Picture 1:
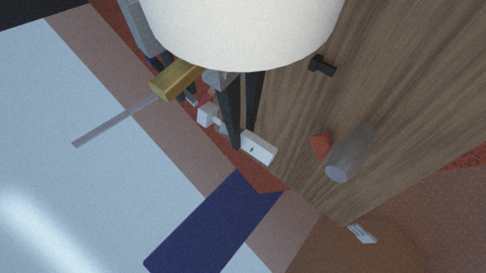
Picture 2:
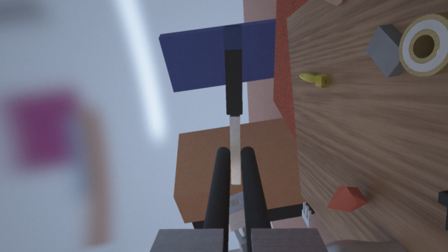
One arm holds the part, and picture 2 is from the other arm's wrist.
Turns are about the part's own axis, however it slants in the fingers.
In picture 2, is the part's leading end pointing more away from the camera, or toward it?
Toward
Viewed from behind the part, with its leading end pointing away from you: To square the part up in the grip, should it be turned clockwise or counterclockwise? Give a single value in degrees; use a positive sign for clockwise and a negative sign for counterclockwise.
-21
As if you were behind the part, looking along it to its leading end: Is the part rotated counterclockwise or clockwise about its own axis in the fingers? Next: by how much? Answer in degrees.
Clockwise, 21°
